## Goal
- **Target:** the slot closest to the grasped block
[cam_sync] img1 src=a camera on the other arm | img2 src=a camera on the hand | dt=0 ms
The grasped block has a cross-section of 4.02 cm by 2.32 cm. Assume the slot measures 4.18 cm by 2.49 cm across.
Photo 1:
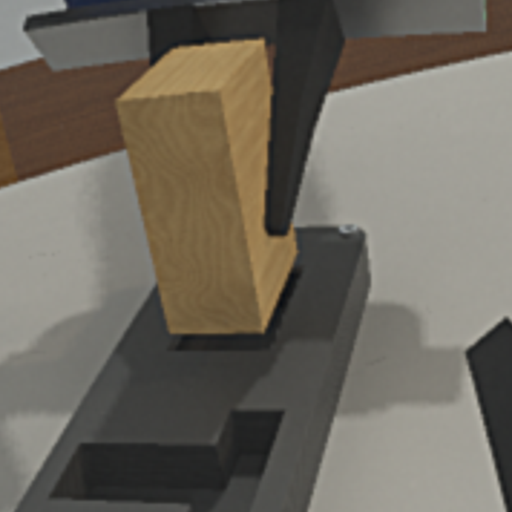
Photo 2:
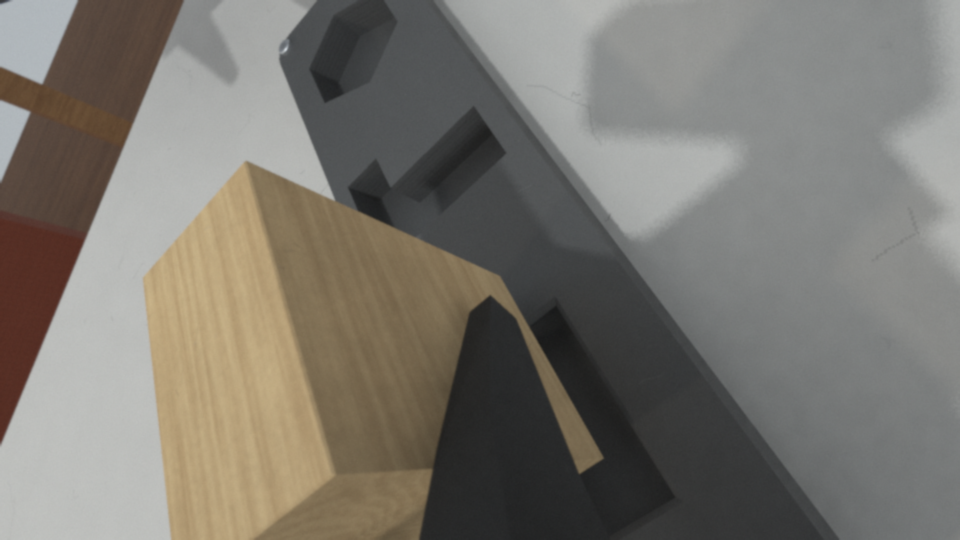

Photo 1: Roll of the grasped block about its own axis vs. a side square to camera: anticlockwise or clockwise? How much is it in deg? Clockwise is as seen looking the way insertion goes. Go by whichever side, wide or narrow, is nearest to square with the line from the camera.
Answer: Clockwise, 19°
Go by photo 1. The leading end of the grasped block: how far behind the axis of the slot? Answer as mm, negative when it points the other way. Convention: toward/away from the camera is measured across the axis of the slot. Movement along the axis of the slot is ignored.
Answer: -9.4
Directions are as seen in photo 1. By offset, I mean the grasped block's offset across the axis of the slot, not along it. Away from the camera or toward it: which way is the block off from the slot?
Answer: toward
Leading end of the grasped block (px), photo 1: [236, 291]
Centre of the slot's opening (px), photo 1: [239, 305]
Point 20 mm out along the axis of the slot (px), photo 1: [226, 237]
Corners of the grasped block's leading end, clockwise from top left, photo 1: [214, 256], [297, 253], [263, 332], [169, 334]
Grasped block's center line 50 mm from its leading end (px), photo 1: [200, 103]
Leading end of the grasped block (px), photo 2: [501, 391]
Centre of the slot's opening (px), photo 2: [556, 425]
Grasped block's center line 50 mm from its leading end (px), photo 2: [283, 361]
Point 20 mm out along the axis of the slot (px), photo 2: [503, 423]
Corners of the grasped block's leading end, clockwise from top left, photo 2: [422, 341], [500, 276], [604, 458], [501, 524]
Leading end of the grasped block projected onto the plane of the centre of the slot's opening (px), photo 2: [524, 394]
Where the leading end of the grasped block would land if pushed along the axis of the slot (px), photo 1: [242, 322]
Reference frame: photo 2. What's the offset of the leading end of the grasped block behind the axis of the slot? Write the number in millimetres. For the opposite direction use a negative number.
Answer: 7.6
